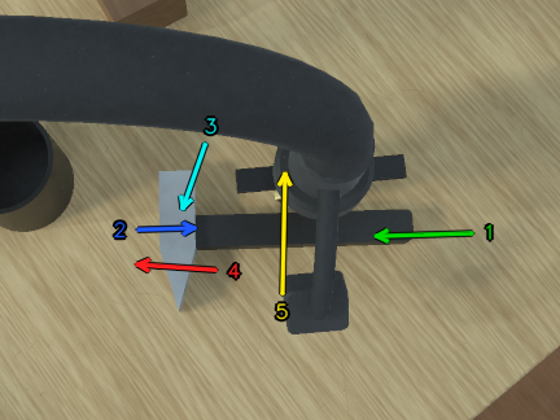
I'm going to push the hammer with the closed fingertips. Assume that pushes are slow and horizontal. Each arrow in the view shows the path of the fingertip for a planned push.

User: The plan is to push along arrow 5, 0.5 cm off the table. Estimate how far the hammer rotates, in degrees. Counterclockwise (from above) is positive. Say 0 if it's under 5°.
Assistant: 44
